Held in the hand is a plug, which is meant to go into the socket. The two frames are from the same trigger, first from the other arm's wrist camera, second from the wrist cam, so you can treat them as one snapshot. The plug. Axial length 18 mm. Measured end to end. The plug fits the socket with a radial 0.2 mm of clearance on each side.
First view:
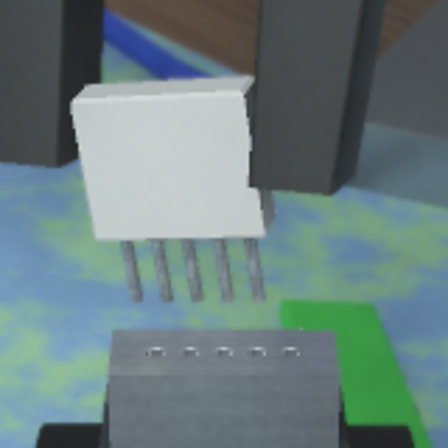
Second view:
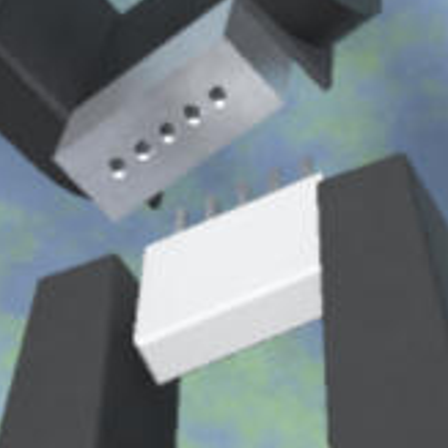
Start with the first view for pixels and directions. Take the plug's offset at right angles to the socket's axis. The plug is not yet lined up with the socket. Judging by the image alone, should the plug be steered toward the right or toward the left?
Toward the right
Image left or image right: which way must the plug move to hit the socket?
Image right
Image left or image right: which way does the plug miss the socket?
Image left
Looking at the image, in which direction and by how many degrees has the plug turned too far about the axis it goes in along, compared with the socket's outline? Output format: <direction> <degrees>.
clockwise 15
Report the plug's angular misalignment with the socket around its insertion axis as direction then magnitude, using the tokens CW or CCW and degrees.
CW 15
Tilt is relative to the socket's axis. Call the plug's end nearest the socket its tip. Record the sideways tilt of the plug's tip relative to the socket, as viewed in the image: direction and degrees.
Right, 8°
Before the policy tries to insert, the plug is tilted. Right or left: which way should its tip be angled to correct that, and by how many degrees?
Left, 8 degrees
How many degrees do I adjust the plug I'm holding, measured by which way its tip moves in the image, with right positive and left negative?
-8°
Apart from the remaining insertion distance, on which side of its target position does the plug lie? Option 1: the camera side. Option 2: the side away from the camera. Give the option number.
2
